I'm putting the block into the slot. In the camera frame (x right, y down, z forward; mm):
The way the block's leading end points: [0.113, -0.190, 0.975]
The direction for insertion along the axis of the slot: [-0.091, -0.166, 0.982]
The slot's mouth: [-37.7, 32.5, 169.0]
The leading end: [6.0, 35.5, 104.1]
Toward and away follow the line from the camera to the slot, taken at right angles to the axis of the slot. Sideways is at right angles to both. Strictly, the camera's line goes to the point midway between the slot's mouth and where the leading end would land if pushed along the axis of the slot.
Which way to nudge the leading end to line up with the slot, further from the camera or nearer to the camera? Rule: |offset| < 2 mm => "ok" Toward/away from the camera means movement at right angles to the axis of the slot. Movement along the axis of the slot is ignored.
Further

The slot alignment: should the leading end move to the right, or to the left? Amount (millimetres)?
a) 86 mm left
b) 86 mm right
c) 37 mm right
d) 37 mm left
d

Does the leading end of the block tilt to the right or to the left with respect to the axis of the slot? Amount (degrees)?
12 degrees right

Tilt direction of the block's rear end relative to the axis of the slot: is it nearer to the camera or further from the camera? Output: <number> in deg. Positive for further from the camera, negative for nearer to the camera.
+2
